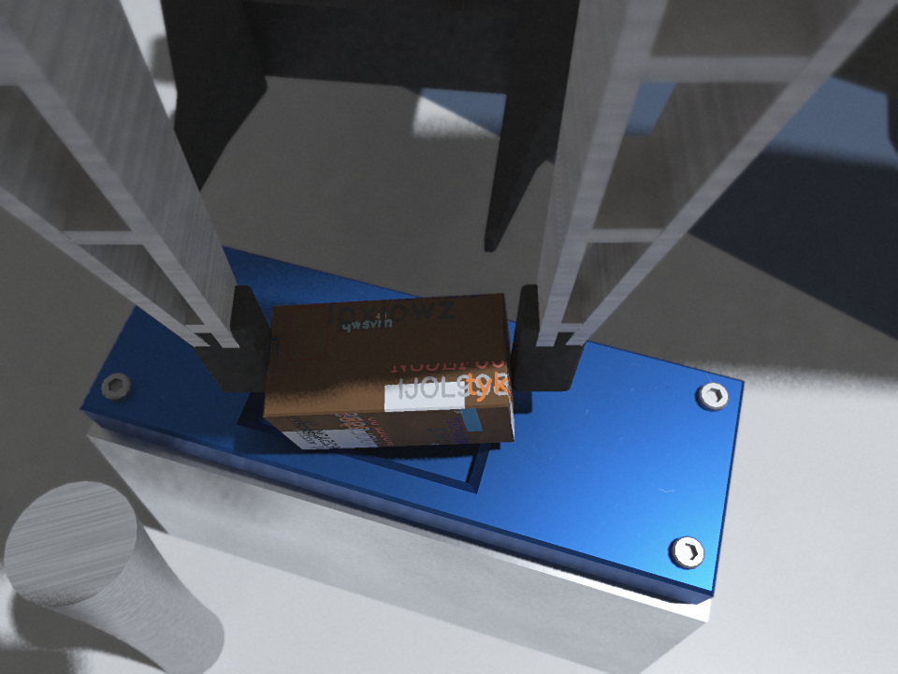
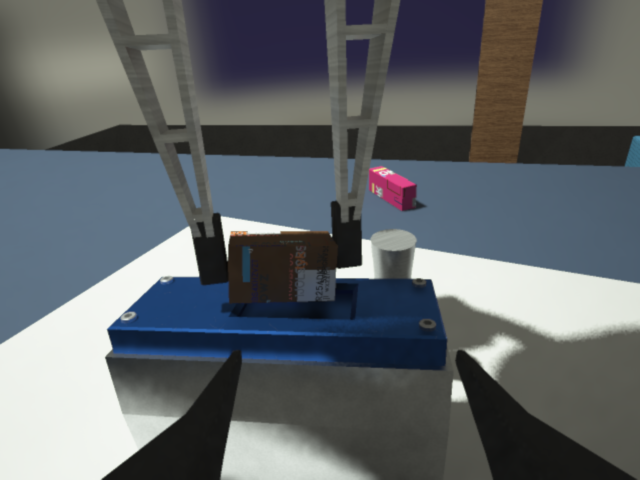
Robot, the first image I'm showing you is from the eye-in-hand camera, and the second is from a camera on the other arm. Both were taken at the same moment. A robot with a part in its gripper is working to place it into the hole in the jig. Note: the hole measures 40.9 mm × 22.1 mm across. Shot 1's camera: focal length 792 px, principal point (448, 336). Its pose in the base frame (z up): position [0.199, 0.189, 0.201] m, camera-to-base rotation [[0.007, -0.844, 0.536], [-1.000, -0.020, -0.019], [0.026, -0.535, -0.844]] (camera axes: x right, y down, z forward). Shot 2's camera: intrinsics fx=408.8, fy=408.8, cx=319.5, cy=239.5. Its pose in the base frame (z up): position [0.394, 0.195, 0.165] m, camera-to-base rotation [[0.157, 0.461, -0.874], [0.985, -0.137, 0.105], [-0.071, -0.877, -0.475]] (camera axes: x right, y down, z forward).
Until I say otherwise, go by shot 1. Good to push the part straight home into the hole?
Not yet. Tilt the part's tail end 7° to the right and 3° away from the viewer, pivoting on its leading end. Turn it 17° clockwise, as seen from its tail end. Move the part 0.0052 m to the left and 0.0029 m away from the viewer. Then push it straight in.
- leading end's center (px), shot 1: (408, 395)
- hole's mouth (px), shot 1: (378, 392)
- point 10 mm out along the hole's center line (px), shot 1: (372, 370)
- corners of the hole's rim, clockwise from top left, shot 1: (295, 313), (501, 368), (469, 480), (250, 417)
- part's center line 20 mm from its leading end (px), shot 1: (386, 356)
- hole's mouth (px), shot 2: (297, 299)
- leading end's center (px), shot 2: (280, 291)
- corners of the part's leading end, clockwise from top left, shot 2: (231, 283), (325, 281), (334, 301), (228, 304)
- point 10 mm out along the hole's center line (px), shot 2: (295, 275)
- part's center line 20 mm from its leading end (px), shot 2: (282, 241)
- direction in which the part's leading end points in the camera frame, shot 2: [-0.05, 0.96, 0.29]
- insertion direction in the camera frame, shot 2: [0.06, 0.93, 0.37]
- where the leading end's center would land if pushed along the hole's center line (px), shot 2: (281, 298)
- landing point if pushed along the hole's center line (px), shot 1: (409, 401)
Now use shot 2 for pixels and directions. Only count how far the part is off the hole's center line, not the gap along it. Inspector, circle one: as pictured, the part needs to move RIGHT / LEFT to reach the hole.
Right
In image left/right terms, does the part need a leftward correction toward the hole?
No
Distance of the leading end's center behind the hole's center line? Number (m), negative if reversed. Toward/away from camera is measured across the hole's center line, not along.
0.0015
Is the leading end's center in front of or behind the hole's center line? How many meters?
behind, 0.0015 m
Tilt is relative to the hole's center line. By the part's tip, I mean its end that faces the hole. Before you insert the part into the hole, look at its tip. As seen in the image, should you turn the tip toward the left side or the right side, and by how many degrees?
The right side, 7 degrees
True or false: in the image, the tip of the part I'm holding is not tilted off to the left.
False
